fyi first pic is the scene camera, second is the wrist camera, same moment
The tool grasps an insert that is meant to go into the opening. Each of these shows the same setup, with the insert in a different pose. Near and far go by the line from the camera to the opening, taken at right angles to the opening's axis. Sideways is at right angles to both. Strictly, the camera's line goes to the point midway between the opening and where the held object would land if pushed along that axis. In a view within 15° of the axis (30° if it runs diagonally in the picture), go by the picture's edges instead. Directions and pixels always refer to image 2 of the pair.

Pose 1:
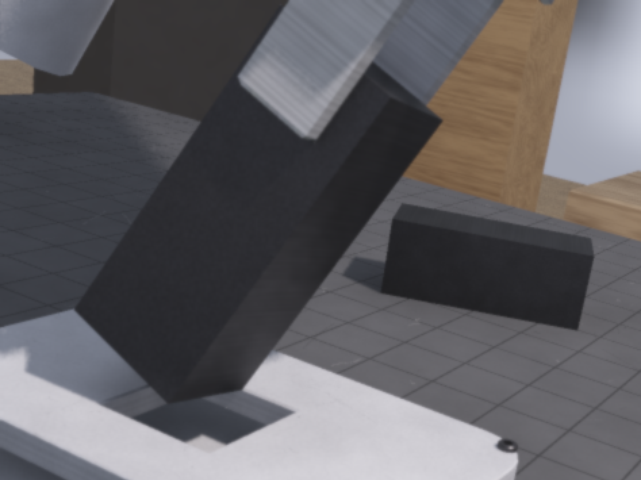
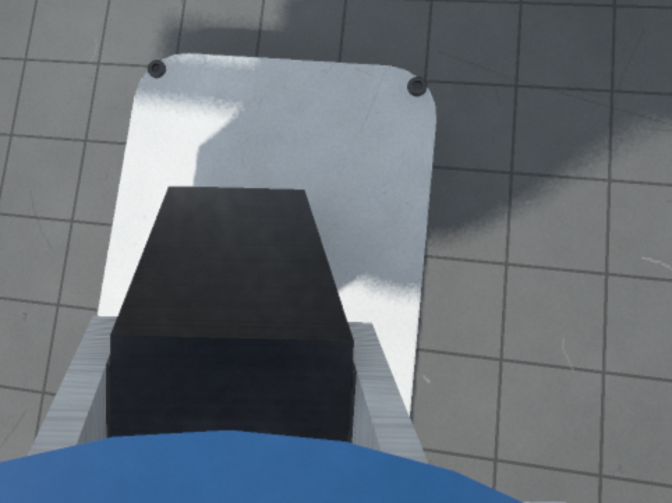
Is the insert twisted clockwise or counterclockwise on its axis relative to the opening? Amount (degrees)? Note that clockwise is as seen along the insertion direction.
3.7° counterclockwise
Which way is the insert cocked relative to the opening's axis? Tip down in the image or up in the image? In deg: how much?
25.2° up
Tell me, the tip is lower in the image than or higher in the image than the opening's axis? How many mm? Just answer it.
12.7 mm higher
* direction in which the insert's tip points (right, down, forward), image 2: [-0.01, -0.22, 0.98]

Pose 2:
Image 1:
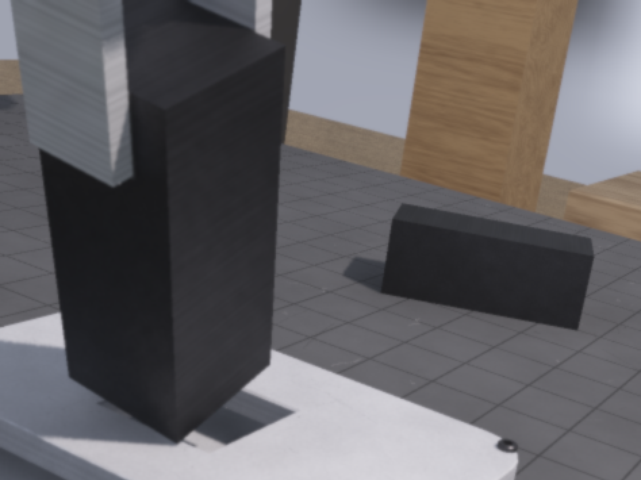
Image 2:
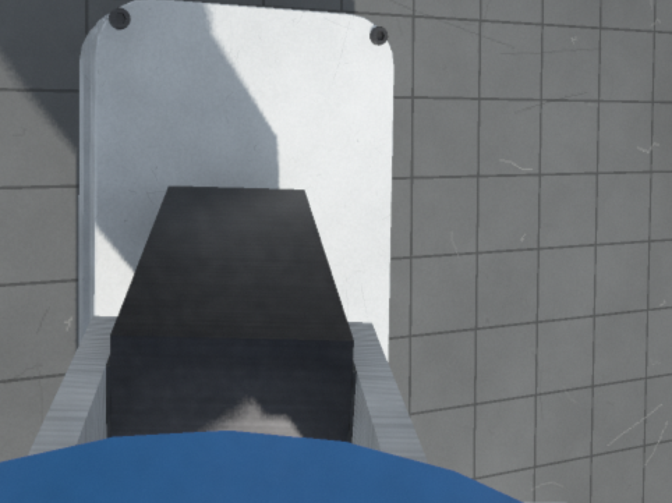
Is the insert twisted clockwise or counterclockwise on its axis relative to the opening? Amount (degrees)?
0.8° counterclockwise
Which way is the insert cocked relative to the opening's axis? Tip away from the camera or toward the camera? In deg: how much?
14.4° away
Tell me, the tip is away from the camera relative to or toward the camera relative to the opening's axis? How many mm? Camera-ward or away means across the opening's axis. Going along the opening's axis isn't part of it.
6.9 mm toward
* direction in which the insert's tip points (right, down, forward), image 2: [-0.01, -0.22, 0.98]

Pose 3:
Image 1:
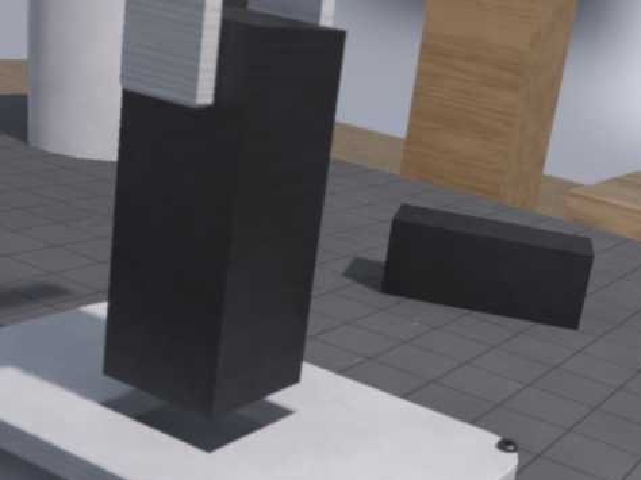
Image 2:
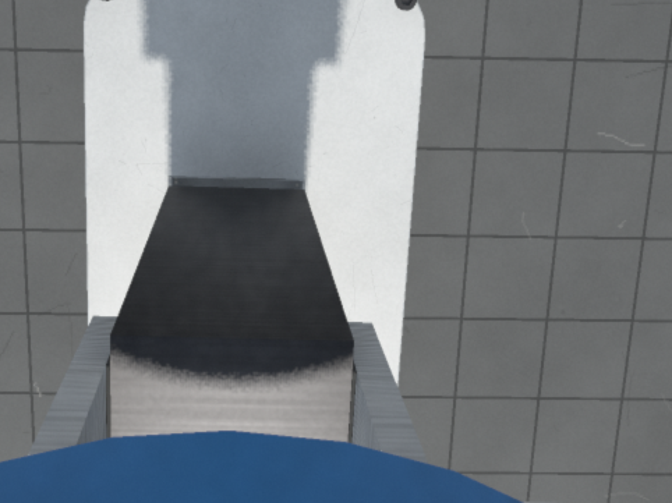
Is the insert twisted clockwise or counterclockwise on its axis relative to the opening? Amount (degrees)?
0.0°
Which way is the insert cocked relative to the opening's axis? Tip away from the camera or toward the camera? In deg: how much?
0.0°
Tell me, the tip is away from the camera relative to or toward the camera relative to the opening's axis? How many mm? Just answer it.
0.0 mm
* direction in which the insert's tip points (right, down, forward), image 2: [-0.01, -0.22, 0.98]

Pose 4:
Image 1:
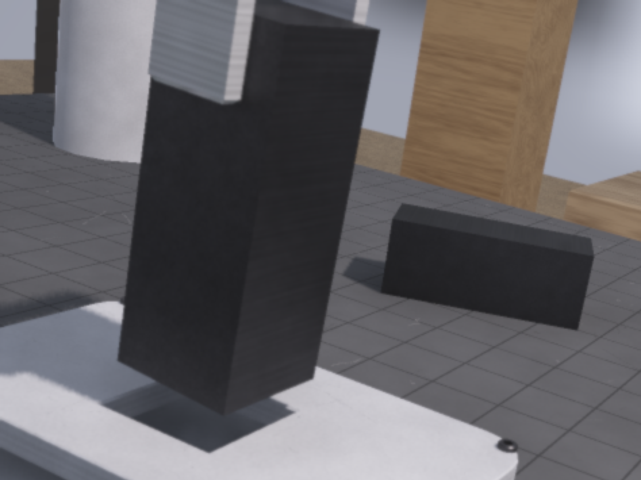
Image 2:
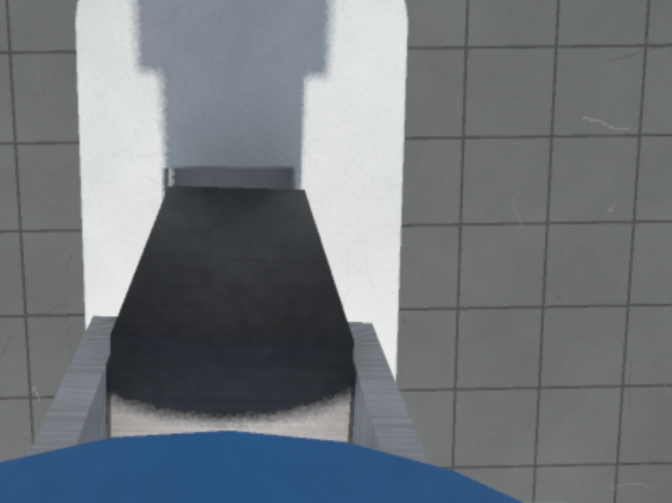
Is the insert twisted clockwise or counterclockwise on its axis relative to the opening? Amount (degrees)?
1.6° clockwise
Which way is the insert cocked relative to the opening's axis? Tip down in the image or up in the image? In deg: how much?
3.4° up
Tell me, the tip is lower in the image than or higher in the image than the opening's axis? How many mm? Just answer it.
2.7 mm lower
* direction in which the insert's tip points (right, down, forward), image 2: [-0.01, -0.22, 0.98]

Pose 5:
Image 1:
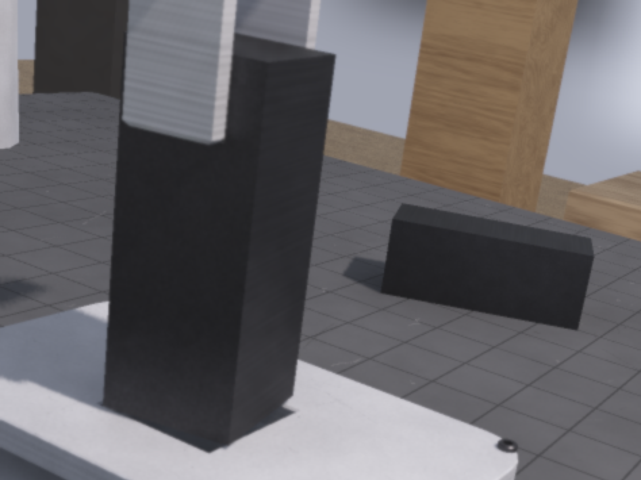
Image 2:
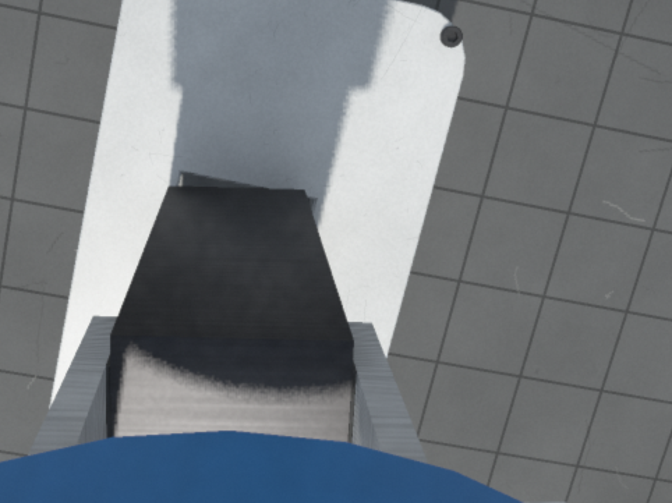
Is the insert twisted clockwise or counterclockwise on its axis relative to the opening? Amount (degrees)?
10.5° counterclockwise
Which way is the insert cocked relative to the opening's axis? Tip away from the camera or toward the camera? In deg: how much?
0.1° toward
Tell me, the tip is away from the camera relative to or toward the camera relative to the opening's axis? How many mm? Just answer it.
0.0 mm
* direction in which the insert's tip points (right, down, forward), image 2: [-0.01, -0.22, 0.98]

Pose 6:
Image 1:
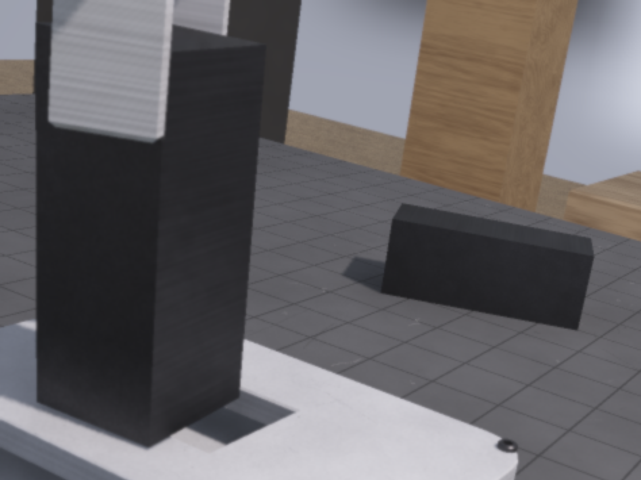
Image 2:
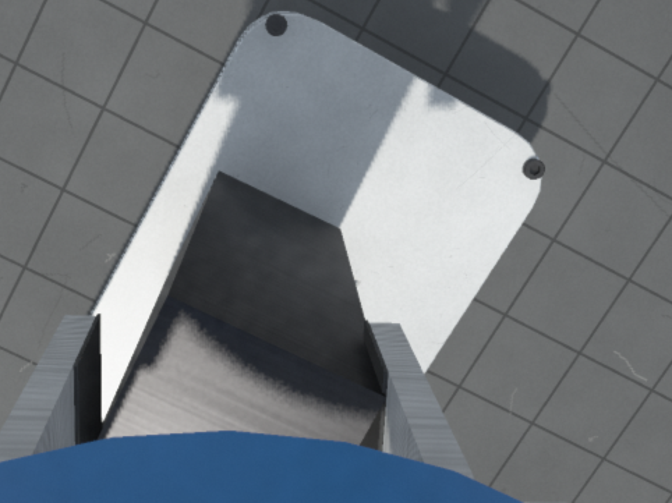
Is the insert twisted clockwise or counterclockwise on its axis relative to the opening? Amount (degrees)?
3.1° counterclockwise
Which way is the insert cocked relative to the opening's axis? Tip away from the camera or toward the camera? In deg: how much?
1.7° away
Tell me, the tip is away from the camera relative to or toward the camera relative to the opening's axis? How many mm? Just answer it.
13.4 mm toward
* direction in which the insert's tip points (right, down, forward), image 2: [0.04, -0.20, 0.98]
